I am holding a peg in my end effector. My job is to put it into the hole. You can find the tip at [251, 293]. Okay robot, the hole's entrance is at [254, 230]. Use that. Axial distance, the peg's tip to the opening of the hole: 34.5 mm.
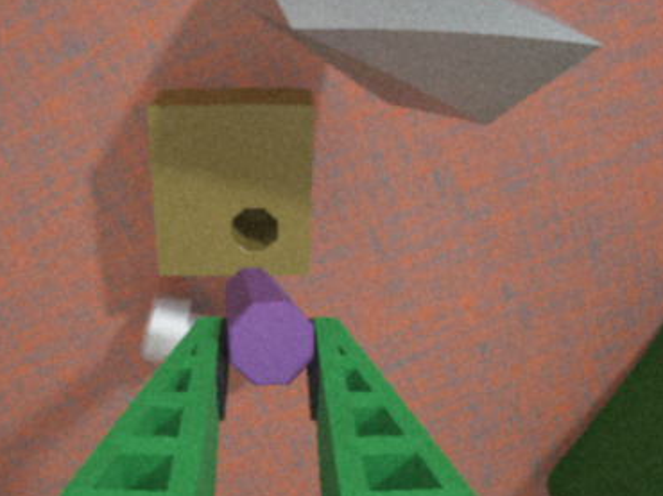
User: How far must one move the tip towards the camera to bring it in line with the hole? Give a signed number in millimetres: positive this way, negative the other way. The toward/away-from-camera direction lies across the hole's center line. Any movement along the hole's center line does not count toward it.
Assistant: 2.7
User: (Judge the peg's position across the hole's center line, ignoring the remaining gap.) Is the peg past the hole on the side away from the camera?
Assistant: Yes
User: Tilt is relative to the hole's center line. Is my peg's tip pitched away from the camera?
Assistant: Yes.
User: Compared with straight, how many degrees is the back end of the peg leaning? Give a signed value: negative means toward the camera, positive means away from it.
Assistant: -22.5°
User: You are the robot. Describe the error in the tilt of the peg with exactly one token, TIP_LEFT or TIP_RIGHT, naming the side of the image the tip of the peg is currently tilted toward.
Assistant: TIP_LEFT
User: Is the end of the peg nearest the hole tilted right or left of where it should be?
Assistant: left
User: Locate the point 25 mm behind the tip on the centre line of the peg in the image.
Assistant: [256, 307]
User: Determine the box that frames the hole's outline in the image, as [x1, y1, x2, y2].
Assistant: [231, 208, 277, 251]
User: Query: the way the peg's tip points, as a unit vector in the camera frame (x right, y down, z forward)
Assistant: [-0.07, -0.15, 0.99]
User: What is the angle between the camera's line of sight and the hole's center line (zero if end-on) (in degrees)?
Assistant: 23.5
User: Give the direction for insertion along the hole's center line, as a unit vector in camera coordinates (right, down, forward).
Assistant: [0.00, -0.51, 0.86]
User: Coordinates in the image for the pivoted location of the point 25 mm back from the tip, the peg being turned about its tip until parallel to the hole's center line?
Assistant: [249, 348]
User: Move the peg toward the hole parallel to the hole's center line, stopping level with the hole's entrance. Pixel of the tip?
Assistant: [254, 238]
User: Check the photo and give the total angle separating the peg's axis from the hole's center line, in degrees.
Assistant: 22.7
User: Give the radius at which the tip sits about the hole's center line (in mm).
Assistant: 2.7
